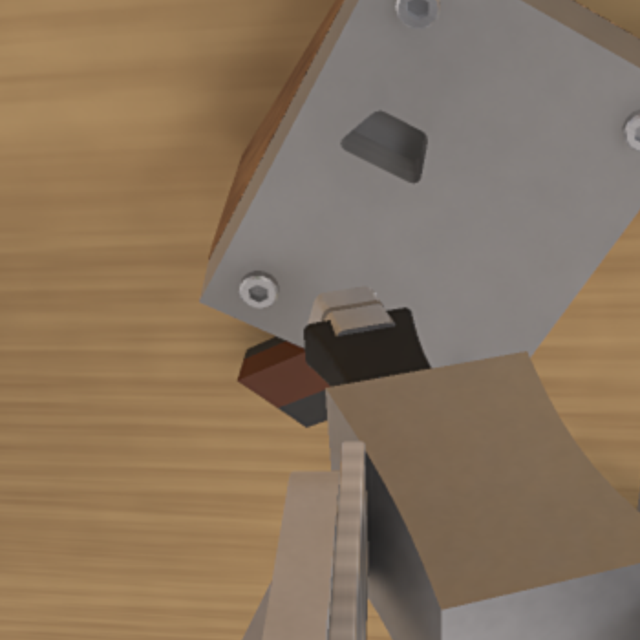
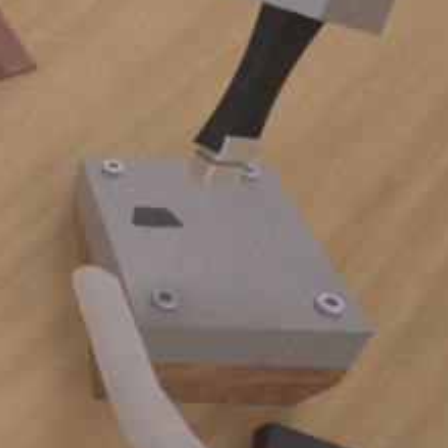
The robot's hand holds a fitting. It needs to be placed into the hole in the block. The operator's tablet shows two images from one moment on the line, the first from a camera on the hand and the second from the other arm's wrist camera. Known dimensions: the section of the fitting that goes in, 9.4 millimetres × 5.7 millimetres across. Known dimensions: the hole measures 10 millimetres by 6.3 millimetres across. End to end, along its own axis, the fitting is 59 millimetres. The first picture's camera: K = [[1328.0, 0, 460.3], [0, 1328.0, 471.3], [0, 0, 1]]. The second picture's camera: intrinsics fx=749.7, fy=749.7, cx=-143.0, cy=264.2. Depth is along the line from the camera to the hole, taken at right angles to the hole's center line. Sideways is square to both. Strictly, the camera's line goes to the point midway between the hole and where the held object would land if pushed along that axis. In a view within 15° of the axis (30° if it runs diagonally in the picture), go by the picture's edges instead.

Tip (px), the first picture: (344, 312)
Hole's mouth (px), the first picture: (390, 144)
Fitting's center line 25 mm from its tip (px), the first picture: (417, 434)
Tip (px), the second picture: (207, 179)
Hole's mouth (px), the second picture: (154, 216)
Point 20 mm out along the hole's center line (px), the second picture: (186, 129)
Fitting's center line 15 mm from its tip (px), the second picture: (251, 95)
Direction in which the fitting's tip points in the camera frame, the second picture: [-0.25, 0.85, 0.46]
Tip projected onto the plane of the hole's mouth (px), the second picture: (176, 255)
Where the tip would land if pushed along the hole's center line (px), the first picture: (350, 228)
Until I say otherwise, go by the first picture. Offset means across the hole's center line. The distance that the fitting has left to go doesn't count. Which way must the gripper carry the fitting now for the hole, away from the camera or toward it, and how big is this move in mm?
Toward the camera, 11.0 mm.
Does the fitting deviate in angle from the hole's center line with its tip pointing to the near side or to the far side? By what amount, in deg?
7° to the far side
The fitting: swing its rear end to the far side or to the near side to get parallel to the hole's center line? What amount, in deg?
7° to the far side
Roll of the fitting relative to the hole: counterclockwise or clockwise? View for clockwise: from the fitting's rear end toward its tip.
Counterclockwise
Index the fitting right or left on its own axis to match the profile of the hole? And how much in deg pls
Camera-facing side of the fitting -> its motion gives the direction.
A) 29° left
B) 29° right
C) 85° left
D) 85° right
B
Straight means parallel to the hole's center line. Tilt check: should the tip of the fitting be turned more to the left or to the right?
right
